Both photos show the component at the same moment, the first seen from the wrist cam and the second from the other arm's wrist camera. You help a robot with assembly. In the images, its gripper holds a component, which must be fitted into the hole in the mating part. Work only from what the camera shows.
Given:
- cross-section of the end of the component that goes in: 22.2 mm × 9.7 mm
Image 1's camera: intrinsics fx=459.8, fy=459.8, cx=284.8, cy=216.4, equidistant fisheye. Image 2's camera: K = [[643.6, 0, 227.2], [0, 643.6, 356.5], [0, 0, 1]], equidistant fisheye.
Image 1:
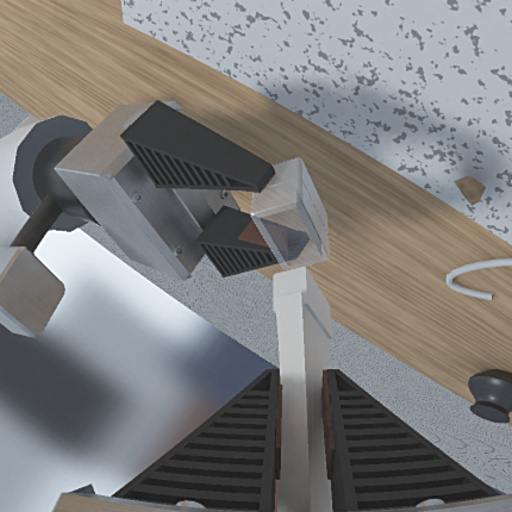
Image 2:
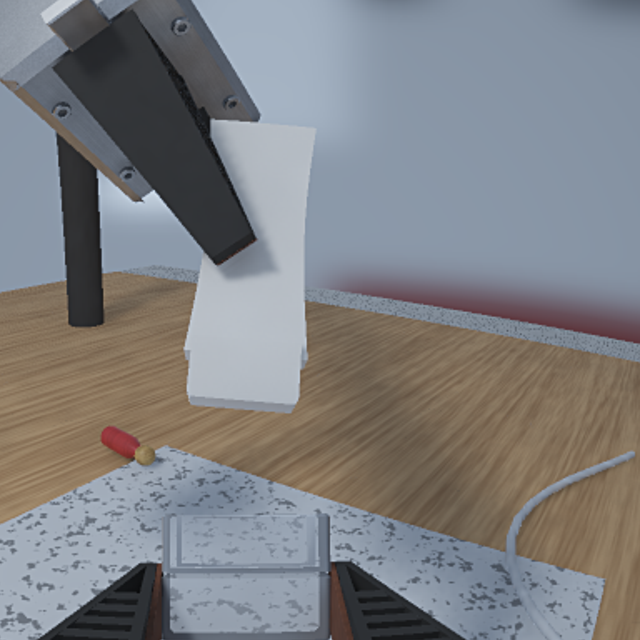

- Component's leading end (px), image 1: x=302, y=288
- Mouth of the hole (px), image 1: x=292, y=238
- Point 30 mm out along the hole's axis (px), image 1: x=291, y=312
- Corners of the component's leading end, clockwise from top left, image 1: x=274, y=273, x=305, y=266, x=328, y=302, x=300, y=308
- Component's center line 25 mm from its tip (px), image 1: x=306, y=365
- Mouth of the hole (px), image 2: x=245, y=516
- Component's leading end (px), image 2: x=241, y=404
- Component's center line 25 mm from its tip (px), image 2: x=250, y=290
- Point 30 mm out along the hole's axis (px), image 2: x=244, y=365
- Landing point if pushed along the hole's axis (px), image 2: x=241, y=516
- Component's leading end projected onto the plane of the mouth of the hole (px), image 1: x=302, y=234
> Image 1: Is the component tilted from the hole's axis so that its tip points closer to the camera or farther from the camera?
Closer
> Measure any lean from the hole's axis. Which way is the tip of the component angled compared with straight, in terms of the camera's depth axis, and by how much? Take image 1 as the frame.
Toward the camera, 5°
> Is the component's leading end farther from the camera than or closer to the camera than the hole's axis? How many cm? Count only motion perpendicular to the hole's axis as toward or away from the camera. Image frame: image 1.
0.2 cm closer
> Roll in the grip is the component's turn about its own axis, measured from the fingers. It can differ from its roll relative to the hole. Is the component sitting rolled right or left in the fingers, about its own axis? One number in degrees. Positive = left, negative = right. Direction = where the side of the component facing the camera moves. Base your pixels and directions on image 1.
22
